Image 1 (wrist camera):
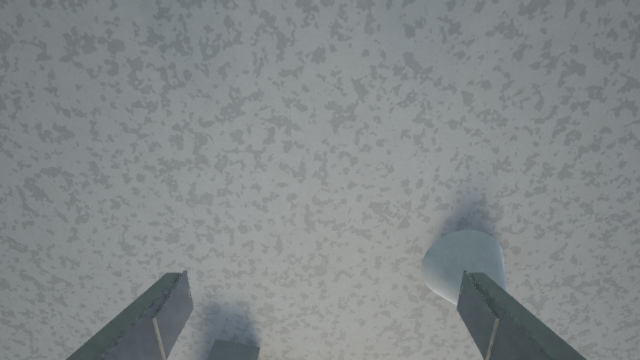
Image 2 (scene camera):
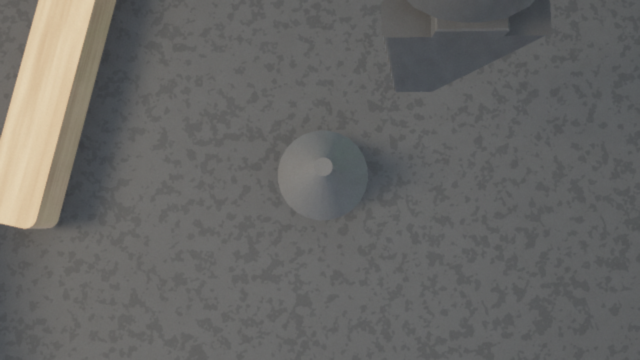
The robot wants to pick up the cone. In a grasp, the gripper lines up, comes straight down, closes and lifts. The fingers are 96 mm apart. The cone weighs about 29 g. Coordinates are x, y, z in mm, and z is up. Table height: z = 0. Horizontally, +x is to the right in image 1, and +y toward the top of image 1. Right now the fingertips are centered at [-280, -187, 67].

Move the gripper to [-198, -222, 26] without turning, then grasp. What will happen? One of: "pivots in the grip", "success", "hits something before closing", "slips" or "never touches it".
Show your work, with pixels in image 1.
Open fingertips: [389, 289] and [574, 289]
Their height above the table: 26 mm
Way in: clear.
The fingers overlap it by 17 mm from their tips.
Width at the pads: 24 mm
Once gripped, the pads press on it about 25° from head-on.
Weight: about 29 g
Center of mass: [471, 279], 3 mm horizontally from the middle of where it's gripped
The pads can hold that.
Answer: success
